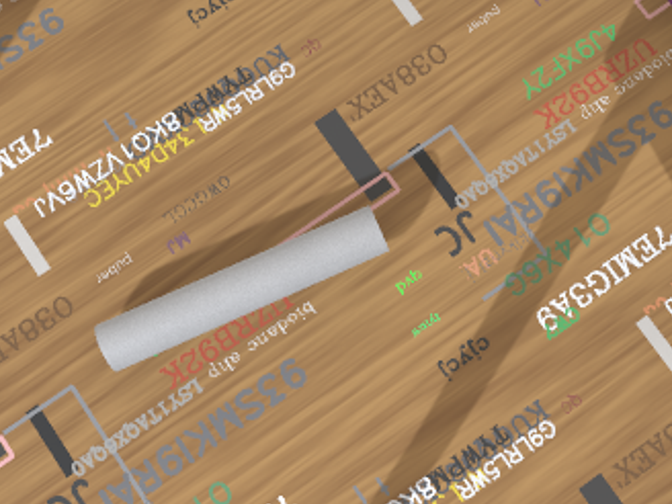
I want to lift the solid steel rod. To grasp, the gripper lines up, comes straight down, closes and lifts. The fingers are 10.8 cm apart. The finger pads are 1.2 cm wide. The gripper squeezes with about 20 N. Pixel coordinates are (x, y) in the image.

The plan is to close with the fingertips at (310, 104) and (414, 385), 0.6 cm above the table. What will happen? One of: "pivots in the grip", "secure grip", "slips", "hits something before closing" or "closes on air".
secure grip
